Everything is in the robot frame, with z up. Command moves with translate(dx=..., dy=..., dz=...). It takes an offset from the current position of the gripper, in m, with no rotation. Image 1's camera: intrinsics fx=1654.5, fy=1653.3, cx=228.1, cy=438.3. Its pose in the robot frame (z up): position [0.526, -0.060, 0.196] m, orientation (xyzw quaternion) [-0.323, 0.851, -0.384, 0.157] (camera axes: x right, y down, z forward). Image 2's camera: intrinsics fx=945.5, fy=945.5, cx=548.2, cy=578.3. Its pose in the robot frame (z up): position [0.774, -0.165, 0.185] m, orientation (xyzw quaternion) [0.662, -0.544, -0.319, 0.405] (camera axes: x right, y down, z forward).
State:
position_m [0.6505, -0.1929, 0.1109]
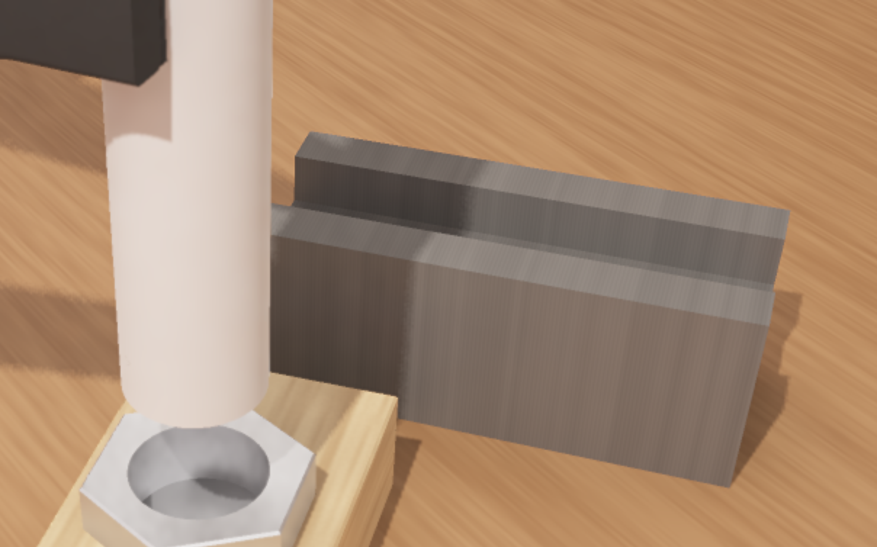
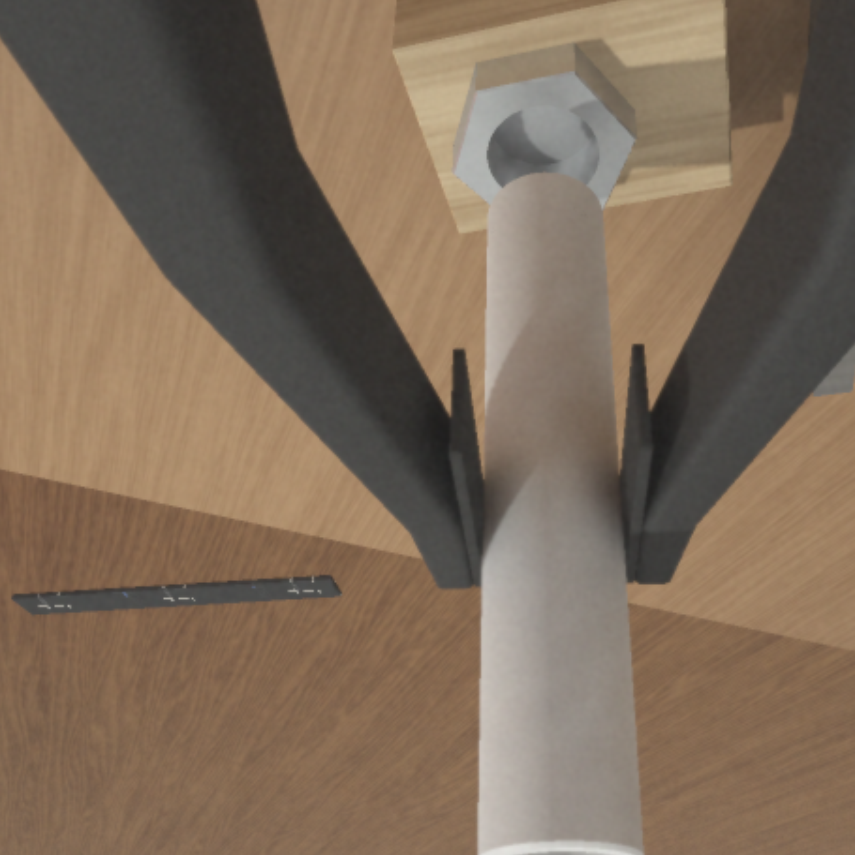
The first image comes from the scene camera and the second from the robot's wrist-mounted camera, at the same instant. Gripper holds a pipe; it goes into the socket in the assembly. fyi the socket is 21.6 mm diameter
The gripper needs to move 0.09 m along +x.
translate(dx=0.0900, dy=0.0000, dz=0.0000)
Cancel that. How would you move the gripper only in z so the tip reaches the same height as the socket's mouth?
translate(dx=0.0000, dy=0.0000, dz=-0.0174)
